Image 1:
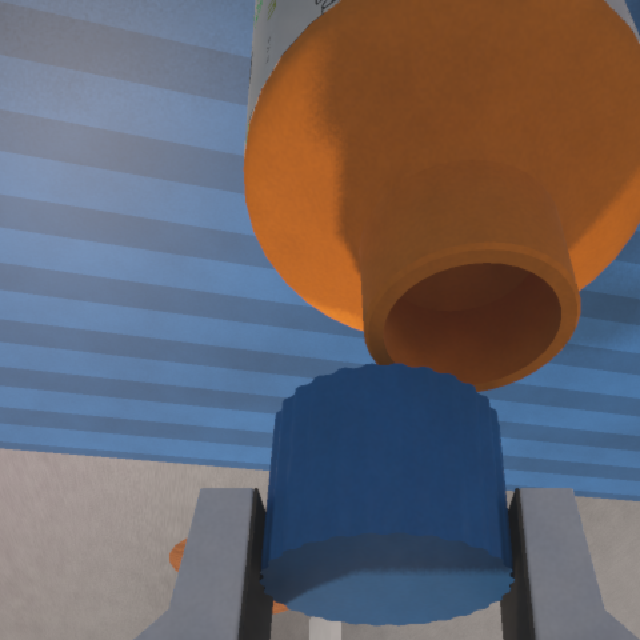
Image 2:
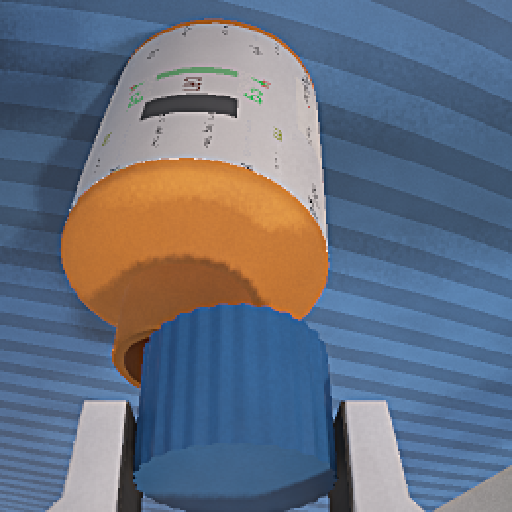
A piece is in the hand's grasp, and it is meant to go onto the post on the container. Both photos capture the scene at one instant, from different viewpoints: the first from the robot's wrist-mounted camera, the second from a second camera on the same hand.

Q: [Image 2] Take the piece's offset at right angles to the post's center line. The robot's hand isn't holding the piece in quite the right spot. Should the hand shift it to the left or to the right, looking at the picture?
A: It should shift it to the left.
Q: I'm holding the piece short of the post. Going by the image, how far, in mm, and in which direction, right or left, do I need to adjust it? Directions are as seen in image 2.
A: 13 mm, left
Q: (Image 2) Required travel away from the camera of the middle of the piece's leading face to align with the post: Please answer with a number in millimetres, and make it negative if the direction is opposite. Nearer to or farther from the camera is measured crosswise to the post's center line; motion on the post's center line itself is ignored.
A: 18
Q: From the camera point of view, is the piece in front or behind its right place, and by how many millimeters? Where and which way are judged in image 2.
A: In front, 18 mm
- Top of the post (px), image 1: (471, 330)
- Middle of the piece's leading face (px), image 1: (386, 434)
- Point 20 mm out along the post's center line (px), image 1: (487, 433)
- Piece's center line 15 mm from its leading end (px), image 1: (386, 509)
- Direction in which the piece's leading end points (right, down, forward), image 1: [0.00, -0.87, 0.49]
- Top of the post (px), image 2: (180, 367)
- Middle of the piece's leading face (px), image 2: (235, 360)
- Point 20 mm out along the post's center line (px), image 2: (171, 440)
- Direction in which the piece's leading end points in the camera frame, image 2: [0.00, -0.87, 0.49]
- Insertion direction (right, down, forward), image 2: [0.05, -0.87, 0.49]
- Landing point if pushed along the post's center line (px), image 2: (237, 330)
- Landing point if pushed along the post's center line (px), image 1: (384, 397)
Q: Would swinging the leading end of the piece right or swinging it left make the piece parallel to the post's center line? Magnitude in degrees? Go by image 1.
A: 3° left
